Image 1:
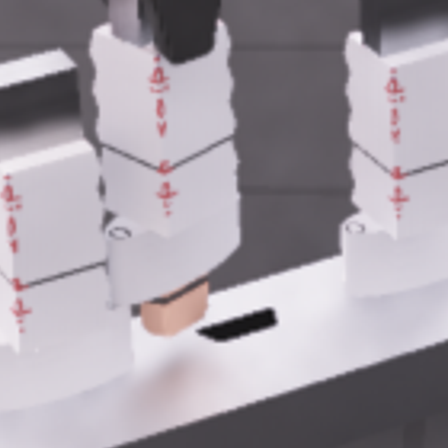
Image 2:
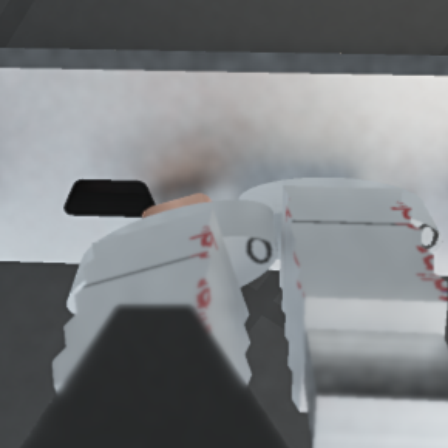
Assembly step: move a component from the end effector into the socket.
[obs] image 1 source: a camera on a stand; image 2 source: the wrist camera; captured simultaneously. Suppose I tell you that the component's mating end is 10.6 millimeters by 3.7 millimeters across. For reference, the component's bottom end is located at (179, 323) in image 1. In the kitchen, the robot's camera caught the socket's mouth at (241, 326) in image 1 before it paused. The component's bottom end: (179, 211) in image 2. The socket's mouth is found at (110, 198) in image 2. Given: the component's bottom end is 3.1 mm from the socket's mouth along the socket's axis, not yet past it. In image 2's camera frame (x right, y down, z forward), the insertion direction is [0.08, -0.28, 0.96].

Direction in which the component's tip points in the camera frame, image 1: [0.07, 0.95, 0.32]
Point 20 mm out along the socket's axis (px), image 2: (87, 270)
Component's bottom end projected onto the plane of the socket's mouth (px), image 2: (180, 201)
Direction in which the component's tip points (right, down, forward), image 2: [0.08, -0.28, 0.96]
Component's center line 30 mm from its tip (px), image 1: (165, 119)

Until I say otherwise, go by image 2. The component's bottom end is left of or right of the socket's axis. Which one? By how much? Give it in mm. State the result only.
Right, 8.6 mm

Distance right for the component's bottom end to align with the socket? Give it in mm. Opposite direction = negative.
-8.6

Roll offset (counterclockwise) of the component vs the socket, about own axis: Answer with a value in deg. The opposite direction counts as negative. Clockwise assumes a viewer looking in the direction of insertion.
+19

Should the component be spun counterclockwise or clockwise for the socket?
Clockwise

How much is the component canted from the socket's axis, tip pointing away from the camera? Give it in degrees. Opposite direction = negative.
0
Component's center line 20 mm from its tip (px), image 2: (169, 288)
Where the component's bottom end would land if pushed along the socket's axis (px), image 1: (181, 344)

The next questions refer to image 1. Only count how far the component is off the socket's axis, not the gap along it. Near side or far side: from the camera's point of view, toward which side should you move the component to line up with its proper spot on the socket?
Far side

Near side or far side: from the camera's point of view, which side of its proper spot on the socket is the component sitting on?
Near side
